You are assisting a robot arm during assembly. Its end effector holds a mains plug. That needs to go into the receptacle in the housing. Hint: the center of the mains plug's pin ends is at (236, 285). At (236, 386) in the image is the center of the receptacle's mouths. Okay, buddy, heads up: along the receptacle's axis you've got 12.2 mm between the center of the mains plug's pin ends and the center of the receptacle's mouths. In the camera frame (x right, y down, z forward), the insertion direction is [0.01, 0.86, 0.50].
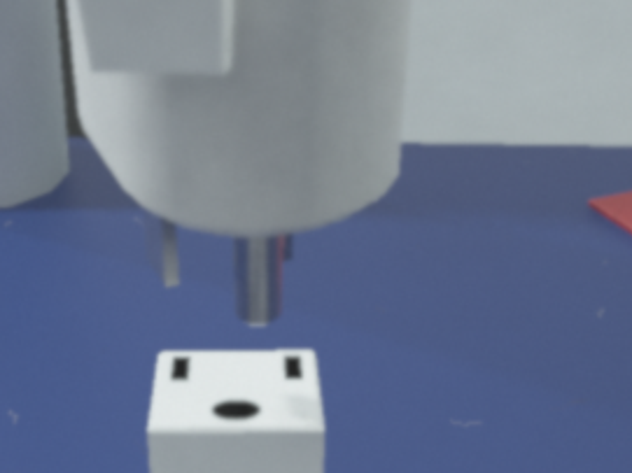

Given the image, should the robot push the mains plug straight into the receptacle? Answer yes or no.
No. Swing the mains plug's back end 12° away from the camera, pivoting on its tip. Turn it 21° clockwise, as seen from its back end. Shift the mains plug 1.8 mm away from the camera. Then slide it straight in.
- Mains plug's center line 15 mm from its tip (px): (234, 150)
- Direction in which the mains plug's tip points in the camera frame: [0.01, 0.74, 0.68]
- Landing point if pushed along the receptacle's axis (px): (238, 393)
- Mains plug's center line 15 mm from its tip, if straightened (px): (234, 138)
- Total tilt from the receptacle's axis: 12°
